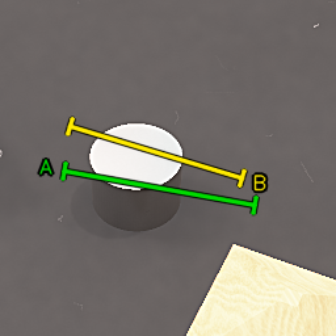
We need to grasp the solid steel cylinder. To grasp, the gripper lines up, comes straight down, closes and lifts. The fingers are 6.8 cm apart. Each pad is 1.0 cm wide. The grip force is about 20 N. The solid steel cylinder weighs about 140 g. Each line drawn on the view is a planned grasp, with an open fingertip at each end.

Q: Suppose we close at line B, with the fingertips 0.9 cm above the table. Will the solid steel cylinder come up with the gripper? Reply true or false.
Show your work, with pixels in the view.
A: Open fingertips: (70, 126) and (241, 178)
Way in: clear.
The fingers overlap it by 1.3 cm from their tips.
They meet a corner or a slope.
That's too steep for friction to hold.
Answer: false
